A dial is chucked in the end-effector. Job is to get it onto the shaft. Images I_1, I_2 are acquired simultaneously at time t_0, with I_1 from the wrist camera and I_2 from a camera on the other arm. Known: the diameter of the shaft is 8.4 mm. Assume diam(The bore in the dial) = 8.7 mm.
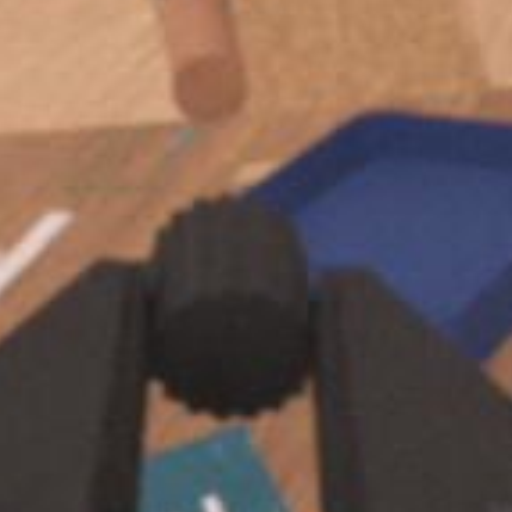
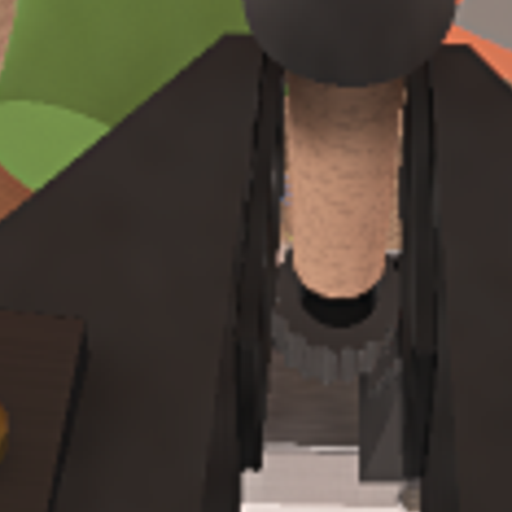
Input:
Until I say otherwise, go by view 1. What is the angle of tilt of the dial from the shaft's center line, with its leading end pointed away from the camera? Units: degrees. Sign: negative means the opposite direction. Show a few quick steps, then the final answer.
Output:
If it were straight, the dial would be seen about 31° from end-on
It's seen about 35° from end-on
Its rear end leans 35 - 31 = 4° away from the camera, so its leading end points toward the camera
Answer: -4
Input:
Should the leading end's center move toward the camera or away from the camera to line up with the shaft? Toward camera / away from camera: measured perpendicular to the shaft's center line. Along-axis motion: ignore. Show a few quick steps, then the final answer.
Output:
View 1: leading end at (228, 258), shaft at (210, 90)
View 2: leading end at (338, 290), shaft at (339, 255)
Let g be the gap along the axis, d the offset away from view 1's camera, and s the offset to the right in view 1
s ≈ -0.6 mm
In view 1 it looks 15.7 mm out along the axis: 0.4 g + 0.92 d = 15.7
In view 2 it looks 3.8 mm out along the axis: 0.37 g - 0.93 d + 0.1 s = 3.8
Solving: g = 25.5 mm, d = 6.0 mm
Answer: toward
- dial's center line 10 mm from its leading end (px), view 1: (231, 323)
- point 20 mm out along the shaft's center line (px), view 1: (222, 174)
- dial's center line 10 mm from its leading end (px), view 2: (333, 314)
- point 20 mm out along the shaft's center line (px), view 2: (336, 324)
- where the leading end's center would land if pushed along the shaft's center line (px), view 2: (342, 198)
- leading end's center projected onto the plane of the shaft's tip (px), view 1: (211, 139)
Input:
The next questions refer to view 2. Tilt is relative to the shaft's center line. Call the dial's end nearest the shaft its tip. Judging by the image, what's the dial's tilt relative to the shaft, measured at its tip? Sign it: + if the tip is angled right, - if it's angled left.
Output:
3°
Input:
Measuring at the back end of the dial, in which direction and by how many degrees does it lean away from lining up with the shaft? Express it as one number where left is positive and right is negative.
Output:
+3°
